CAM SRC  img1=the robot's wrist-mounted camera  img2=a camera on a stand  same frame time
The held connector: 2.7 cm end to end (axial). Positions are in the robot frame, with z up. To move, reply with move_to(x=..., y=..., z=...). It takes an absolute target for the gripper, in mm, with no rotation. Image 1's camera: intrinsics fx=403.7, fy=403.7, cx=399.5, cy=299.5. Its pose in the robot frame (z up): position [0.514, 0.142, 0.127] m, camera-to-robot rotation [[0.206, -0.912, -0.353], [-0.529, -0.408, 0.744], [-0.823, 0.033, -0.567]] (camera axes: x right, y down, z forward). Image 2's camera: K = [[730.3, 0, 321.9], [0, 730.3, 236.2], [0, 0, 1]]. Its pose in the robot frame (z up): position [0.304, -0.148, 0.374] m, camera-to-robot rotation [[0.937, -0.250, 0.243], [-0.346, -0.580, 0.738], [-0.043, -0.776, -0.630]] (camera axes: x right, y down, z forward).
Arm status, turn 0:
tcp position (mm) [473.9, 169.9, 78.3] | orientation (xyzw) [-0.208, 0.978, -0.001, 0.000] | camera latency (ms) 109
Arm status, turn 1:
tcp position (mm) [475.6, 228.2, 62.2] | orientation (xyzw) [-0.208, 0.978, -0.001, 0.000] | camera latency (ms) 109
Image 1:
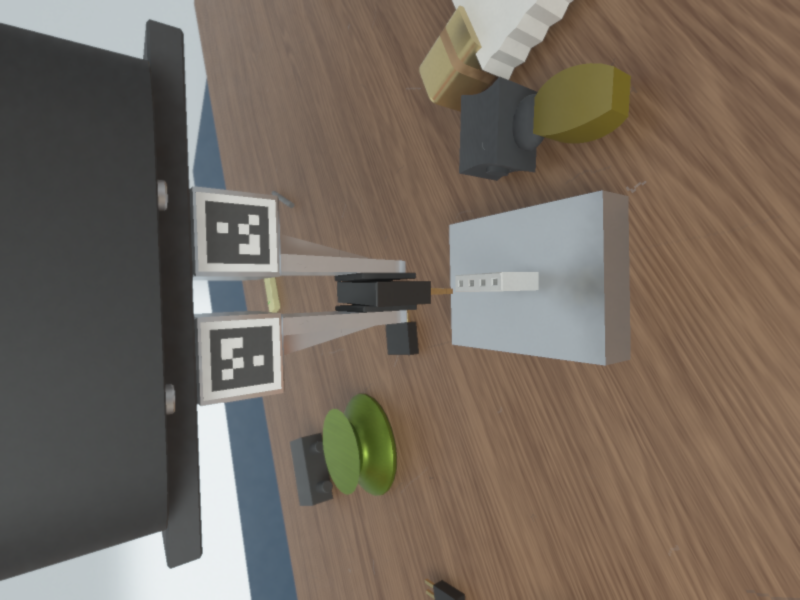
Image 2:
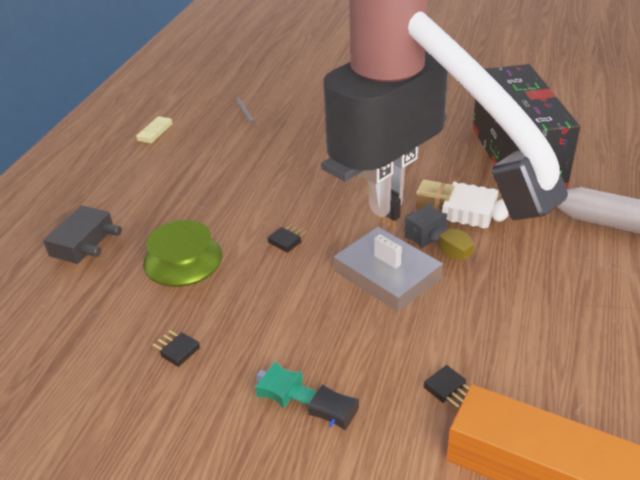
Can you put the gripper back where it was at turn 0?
move_to(x=473.9, y=169.9, z=78.3)
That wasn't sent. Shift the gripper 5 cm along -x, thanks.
move_to(x=425.6, y=228.2, z=62.2)
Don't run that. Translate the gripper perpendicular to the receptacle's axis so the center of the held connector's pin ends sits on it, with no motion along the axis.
move_to(x=477.6, y=229.0, z=62.2)
